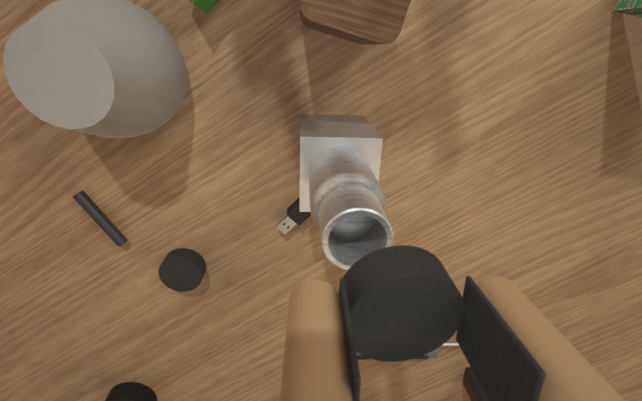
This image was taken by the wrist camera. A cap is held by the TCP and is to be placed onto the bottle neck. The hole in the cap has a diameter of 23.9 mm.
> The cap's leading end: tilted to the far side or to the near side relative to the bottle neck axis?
near side

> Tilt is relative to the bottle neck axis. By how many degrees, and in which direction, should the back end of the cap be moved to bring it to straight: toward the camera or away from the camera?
6.1°, toward the camera
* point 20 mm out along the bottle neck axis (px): (368, 281)
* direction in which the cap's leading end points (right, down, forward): [-0.11, -0.48, 0.87]
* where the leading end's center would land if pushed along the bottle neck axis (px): (376, 244)
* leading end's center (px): (392, 288)
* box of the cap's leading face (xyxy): [338, 244, 444, 326]
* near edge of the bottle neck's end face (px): (347, 212)
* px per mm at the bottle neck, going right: 3.2
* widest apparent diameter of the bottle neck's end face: 70 px
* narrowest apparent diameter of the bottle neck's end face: 59 px
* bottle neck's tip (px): (357, 241)

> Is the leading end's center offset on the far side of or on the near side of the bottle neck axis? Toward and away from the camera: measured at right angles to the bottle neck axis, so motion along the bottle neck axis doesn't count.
far side

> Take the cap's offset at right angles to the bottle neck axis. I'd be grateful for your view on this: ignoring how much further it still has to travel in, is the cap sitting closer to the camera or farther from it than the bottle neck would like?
farther
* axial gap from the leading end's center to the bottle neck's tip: 21 mm
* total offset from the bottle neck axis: 6 mm
